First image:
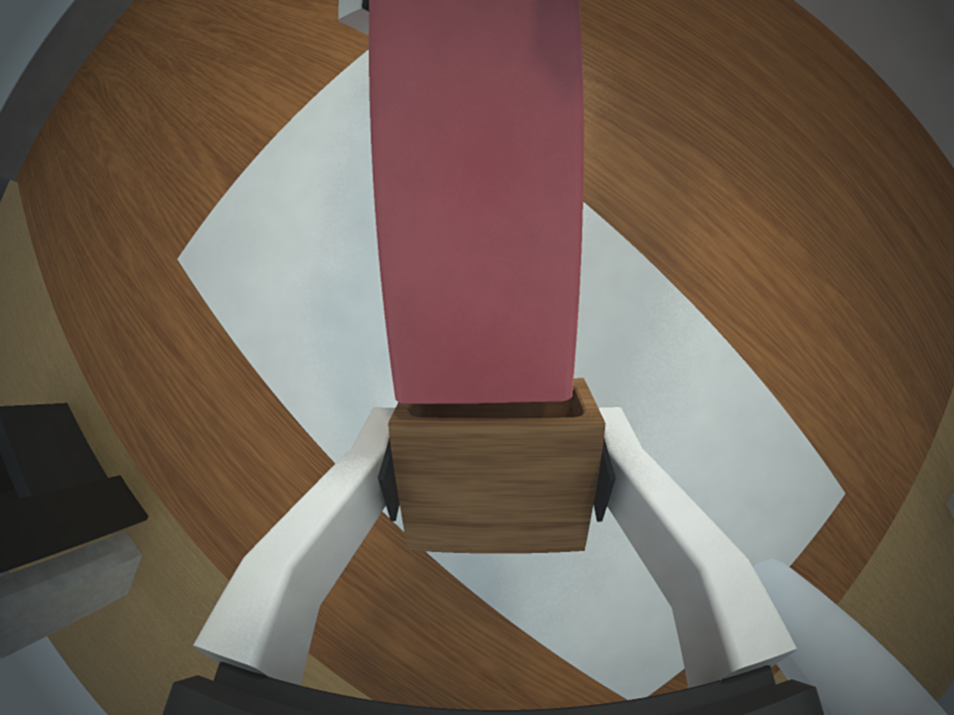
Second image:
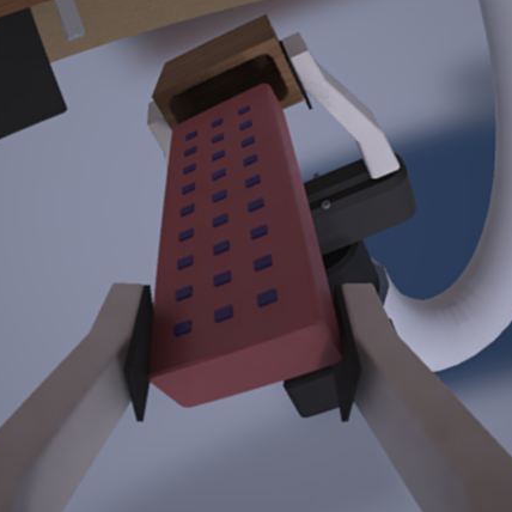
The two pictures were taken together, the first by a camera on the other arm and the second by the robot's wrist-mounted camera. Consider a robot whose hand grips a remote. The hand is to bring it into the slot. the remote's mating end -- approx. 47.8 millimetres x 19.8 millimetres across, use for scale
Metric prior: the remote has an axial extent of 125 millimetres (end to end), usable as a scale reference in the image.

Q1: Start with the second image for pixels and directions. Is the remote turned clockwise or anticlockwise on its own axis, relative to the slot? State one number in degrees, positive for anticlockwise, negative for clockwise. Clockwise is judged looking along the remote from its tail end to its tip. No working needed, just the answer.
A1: 1.2
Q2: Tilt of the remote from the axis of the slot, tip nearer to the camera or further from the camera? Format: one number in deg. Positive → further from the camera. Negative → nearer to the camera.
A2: -4.8
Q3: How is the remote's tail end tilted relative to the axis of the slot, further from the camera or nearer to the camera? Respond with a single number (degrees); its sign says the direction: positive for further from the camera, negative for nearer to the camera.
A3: 4.8
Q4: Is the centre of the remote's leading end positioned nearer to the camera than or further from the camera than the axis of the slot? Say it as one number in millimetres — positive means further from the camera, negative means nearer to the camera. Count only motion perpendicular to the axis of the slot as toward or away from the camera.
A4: 8
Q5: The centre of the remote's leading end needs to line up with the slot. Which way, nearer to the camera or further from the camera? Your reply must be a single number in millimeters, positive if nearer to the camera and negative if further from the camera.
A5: 8
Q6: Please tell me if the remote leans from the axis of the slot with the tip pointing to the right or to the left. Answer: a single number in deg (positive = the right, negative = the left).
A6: -1.9
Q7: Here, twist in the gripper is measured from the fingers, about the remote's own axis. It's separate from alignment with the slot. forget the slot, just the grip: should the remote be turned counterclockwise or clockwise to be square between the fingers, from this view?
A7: clockwise
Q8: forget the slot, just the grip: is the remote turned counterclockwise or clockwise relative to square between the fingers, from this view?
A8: counterclockwise
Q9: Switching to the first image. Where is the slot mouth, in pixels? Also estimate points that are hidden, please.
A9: (496, 399)
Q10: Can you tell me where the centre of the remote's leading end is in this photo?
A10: (483, 386)
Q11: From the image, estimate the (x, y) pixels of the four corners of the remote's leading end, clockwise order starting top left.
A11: (408, 372), (559, 370), (570, 401), (396, 403)
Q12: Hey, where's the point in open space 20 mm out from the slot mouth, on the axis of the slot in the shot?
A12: (496, 336)
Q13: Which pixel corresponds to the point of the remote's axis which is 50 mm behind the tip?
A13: (479, 203)
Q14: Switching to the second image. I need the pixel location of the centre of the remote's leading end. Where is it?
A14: (227, 122)
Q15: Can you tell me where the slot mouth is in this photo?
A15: (227, 97)
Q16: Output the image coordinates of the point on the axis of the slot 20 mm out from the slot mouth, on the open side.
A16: (227, 115)
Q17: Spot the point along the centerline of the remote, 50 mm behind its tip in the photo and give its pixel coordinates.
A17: (232, 190)
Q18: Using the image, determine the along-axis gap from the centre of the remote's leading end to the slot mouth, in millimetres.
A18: 8 mm
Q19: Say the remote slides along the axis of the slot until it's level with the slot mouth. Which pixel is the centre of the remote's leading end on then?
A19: (227, 115)
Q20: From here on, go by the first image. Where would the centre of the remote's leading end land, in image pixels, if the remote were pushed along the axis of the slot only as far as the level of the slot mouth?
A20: (483, 410)
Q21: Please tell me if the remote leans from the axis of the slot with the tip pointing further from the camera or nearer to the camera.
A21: Further
